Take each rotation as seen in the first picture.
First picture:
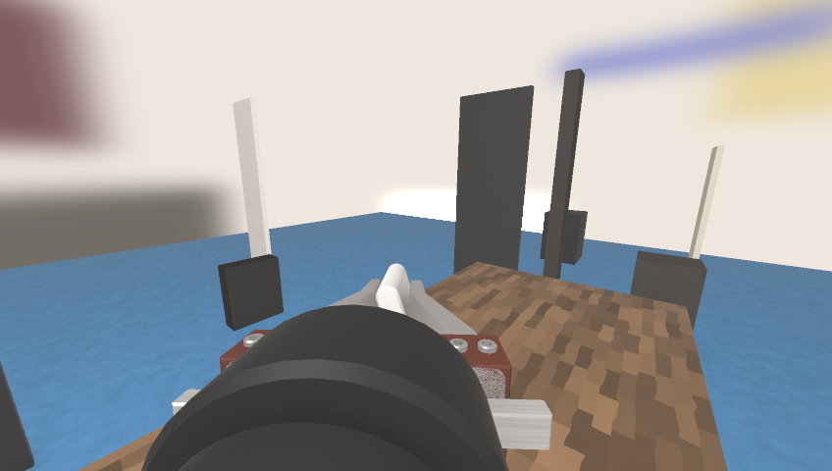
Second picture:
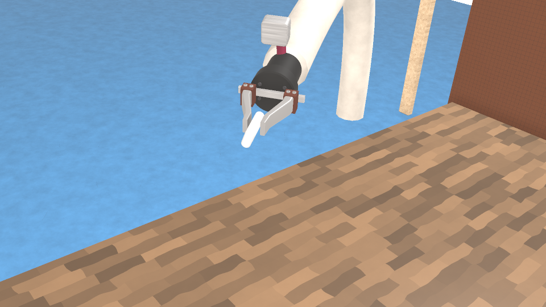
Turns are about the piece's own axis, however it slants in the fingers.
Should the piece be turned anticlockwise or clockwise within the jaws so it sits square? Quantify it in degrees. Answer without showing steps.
Clockwise, 18°
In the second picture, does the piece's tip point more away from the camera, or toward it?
Toward
